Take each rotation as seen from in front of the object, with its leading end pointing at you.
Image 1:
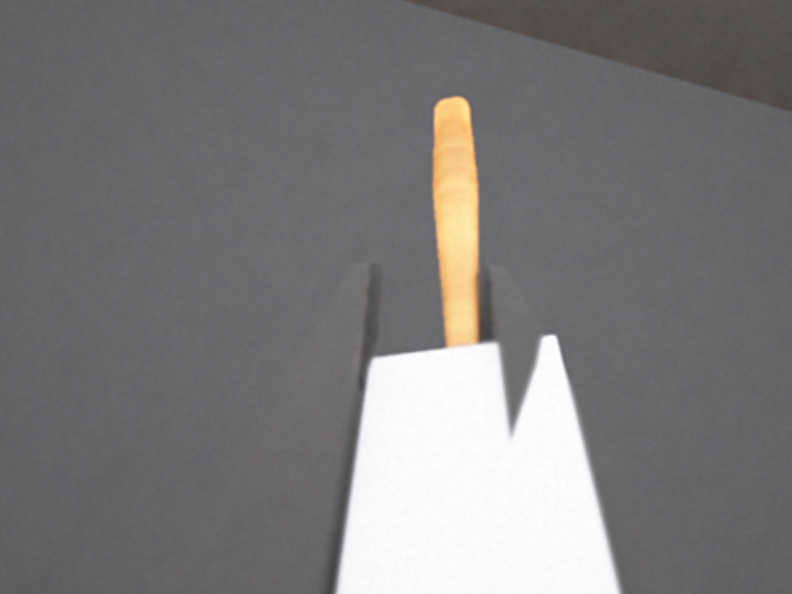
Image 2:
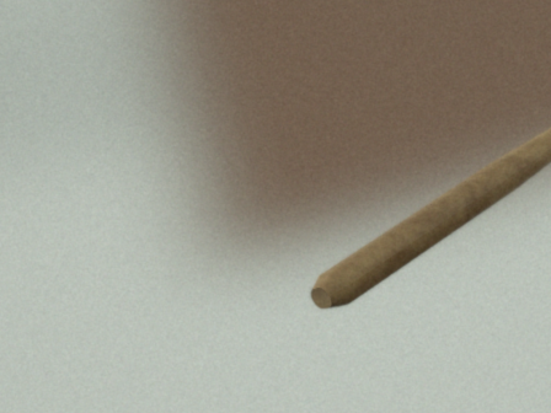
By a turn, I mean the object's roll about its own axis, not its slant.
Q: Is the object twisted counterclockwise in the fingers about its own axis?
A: No
